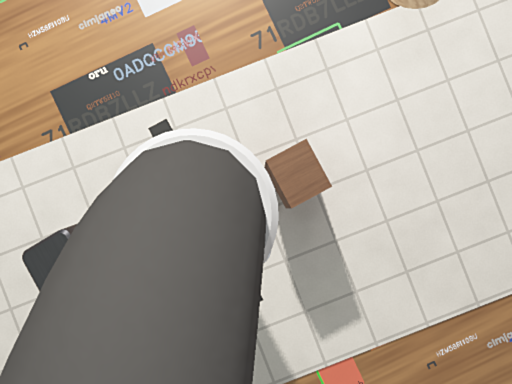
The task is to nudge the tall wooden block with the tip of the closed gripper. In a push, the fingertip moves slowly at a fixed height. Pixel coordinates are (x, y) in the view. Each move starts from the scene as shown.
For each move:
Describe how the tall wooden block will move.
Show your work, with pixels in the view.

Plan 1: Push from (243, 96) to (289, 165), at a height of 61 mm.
Center of mass: (295, 176)
The push is 61 mm up, and the edge of the base is 15 mm past the center of mass.
Tipping takes table friction over about 0.2, and most tables have more.
Answer: It starts to tip over.

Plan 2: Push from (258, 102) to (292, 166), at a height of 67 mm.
Center of mass: (295, 176)
The push is 67 mm up, and the edge of the base is 15 mm past the center of mass.
Tipping takes table friction over about 0.2, and most tables have more.
Answer: It starts to tip over.
